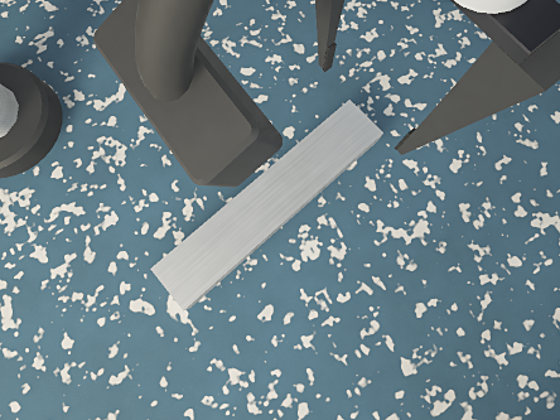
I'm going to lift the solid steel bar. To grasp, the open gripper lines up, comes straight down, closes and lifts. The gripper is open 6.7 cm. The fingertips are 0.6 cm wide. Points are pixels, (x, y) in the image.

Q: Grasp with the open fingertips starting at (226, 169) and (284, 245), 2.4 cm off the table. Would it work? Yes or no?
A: No
